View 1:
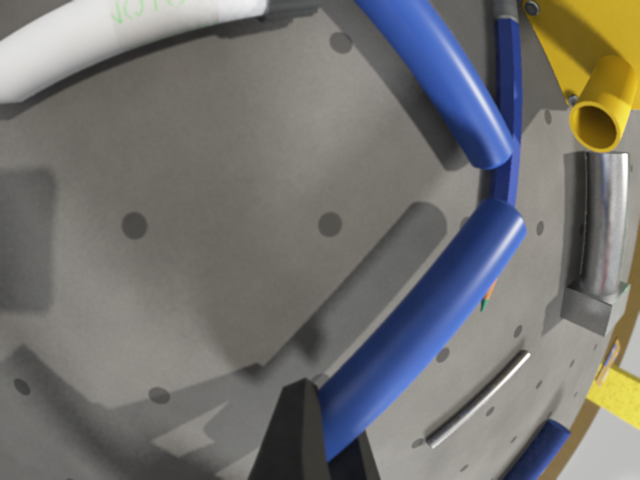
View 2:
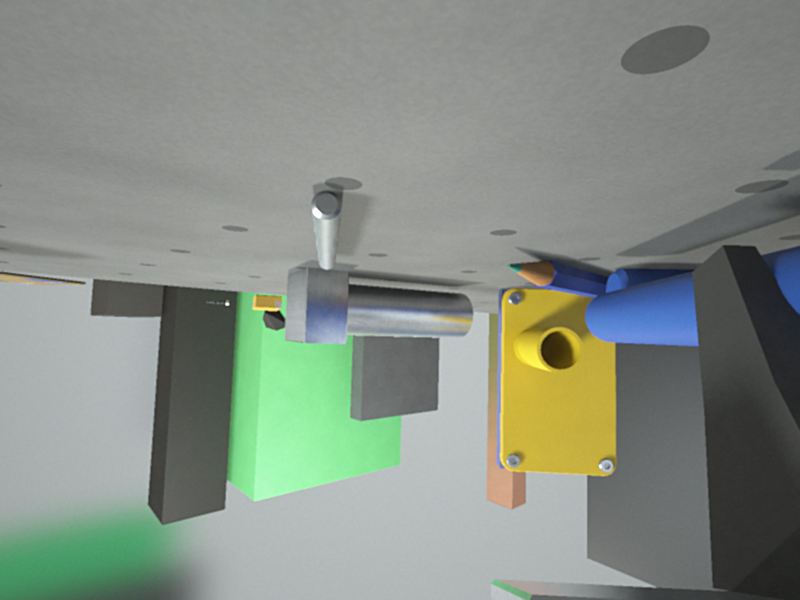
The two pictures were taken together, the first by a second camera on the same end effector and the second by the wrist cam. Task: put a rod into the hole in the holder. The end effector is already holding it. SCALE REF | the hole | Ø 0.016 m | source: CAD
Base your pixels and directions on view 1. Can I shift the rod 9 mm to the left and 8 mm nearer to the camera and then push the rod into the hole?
Not yet. That move goes the wrong way. Swing the rod's tail end 2° nearer to the camera, pivoting on its leading end. Move the rod 9 mm to the right and 8 mm nearer to the camera. Then guide it straight in.
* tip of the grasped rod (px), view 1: (505, 214)
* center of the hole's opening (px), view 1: (594, 127)
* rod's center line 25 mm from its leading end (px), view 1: (452, 287)
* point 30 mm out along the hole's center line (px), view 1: (563, 186)
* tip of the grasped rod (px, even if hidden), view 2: (609, 317)
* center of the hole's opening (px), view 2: (560, 350)
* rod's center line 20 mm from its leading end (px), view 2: (639, 314)
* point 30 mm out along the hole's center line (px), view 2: (590, 353)
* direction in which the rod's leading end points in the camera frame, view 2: [0.12, 0.08, 0.99]
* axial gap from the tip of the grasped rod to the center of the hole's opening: 44 mm
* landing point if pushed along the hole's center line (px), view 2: (560, 321)
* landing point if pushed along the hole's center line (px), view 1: (564, 127)
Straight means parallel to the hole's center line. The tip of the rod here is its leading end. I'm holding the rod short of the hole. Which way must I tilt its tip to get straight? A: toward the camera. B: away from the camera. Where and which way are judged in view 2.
A
